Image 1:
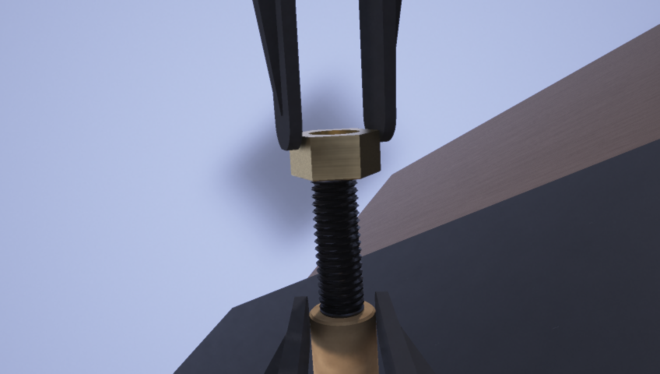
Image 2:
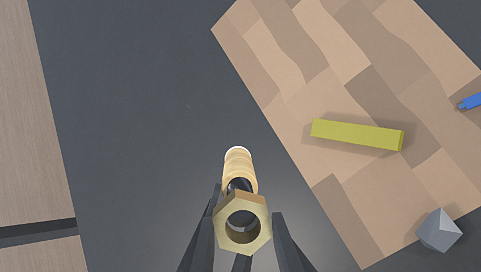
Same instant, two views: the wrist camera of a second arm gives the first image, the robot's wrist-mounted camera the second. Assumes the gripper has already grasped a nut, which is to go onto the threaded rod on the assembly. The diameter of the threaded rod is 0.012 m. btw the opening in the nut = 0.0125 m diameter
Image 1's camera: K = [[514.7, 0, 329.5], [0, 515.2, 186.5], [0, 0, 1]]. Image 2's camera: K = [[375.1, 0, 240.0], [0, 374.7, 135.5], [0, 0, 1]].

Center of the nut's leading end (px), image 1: (336, 173)
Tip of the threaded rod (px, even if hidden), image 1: (333, 175)
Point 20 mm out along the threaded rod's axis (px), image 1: (328, 94)
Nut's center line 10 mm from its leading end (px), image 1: (334, 133)
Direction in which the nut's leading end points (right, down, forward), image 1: [0.05, 0.98, 0.19]
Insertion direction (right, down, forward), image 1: [0.06, 0.99, 0.15]
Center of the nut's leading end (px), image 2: (242, 216)
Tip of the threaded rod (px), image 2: (241, 212)
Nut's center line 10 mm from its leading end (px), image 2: (242, 226)
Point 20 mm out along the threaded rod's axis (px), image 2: (242, 233)
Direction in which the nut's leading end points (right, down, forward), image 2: [-0.02, -0.16, 0.99]
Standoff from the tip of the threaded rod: 0.6 mm
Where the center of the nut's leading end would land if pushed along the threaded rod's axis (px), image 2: (242, 215)
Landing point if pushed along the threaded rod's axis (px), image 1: (336, 176)

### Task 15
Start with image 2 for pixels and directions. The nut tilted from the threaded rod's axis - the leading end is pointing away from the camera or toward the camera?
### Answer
Toward

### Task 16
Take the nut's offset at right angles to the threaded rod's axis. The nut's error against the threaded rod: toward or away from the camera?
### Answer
Away

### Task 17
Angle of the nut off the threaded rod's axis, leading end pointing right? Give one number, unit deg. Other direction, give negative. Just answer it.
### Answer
0

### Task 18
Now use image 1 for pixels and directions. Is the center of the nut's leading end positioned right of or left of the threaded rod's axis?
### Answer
Right

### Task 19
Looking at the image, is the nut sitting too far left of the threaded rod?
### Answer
No

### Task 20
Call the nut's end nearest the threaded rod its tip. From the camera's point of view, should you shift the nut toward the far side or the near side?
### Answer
The far side

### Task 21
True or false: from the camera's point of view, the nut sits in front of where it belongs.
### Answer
True
